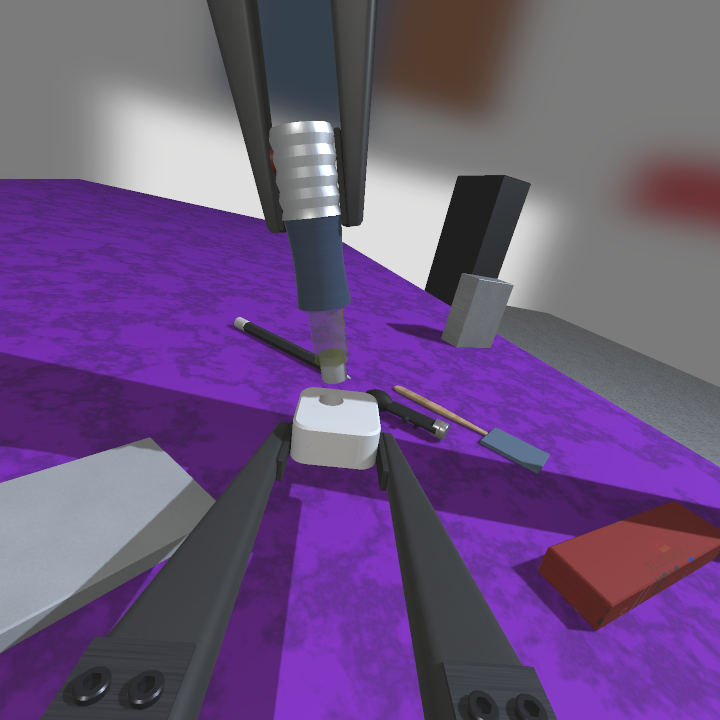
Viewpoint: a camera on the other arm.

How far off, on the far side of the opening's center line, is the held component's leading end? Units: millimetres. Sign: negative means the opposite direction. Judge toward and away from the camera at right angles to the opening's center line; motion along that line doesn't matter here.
5.4

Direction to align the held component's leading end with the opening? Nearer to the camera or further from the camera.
nearer

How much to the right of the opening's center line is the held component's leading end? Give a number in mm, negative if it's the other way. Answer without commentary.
0.7

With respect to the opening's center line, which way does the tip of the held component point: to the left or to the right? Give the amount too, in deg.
13° right

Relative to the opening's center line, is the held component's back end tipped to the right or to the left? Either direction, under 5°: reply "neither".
left

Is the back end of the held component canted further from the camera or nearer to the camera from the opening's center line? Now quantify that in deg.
2° nearer

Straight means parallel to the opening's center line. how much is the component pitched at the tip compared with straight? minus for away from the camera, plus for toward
-2°

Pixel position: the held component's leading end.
(334, 378)

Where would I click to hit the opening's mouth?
(330, 399)

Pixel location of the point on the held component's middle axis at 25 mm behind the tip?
(327, 324)

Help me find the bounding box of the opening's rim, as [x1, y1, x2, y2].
[317, 394, 343, 405]

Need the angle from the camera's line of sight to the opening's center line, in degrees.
64

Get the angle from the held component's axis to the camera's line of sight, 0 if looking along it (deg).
65

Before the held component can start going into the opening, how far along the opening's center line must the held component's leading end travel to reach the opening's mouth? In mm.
7.7 mm

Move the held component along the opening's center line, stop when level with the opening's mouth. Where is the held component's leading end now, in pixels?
(332, 394)
